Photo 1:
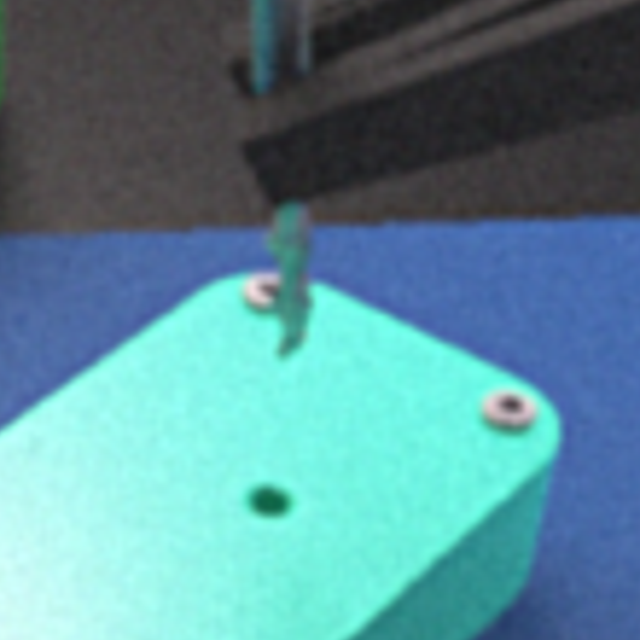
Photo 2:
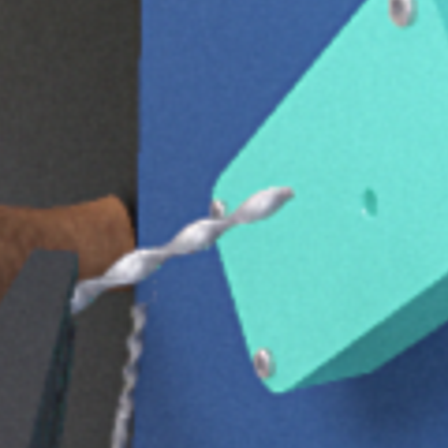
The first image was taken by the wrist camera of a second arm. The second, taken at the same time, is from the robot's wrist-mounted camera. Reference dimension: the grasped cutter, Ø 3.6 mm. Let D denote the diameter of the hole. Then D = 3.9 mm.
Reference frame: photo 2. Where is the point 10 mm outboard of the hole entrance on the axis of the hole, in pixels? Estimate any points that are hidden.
(304, 213)
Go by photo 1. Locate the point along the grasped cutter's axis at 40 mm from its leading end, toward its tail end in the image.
(280, 40)
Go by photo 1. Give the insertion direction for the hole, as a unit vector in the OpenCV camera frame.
[-0.06, 0.70, 0.71]
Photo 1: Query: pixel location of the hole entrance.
(269, 500)
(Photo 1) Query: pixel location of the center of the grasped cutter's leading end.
(291, 344)
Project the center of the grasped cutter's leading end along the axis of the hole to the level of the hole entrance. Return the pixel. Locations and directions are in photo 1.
(277, 469)
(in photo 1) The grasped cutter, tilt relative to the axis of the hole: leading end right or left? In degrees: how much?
Right, 4°
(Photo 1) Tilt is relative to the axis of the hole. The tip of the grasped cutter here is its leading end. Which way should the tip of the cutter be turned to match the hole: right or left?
Left
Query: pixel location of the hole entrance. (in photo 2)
(369, 203)
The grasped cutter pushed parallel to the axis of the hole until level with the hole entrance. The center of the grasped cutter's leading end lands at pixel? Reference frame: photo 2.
(376, 179)
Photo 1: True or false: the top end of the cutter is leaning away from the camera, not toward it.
False
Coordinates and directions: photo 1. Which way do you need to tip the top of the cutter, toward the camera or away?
away
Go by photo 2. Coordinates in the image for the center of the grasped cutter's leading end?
(291, 191)
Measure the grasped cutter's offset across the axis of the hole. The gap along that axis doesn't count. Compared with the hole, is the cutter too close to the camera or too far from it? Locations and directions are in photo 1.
Too far
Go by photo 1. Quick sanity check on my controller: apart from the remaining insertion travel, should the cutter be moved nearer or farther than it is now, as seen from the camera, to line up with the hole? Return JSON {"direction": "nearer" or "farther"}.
{"direction": "nearer"}
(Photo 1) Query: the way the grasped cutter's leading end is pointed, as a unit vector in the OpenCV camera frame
[0.07, 0.32, 0.95]
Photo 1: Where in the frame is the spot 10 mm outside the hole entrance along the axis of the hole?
(280, 404)
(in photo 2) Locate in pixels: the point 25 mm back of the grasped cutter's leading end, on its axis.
(114, 277)
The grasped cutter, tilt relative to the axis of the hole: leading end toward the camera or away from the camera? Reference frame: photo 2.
Toward
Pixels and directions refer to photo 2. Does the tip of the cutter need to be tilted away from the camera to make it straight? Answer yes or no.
yes
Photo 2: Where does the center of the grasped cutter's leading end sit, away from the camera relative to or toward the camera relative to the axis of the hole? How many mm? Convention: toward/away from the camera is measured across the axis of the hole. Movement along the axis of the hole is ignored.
Toward, 2.9 mm
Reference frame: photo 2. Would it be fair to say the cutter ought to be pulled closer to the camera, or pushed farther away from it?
pushed
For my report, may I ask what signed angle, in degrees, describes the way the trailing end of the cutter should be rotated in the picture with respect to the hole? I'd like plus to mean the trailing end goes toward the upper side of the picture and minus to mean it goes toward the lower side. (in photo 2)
+17°
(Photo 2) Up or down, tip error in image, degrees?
Up 17°
